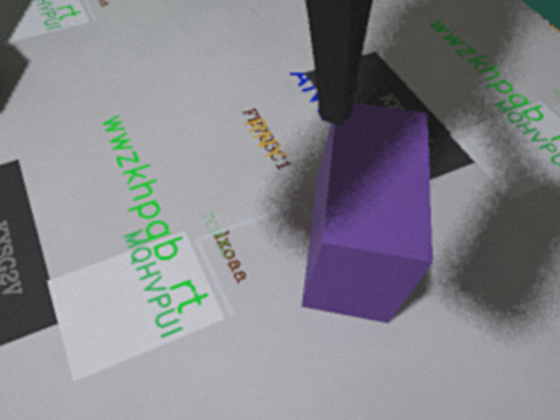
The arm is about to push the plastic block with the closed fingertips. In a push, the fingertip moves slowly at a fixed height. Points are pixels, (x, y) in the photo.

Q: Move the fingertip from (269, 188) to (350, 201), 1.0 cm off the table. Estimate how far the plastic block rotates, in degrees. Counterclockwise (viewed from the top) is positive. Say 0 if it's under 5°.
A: -25
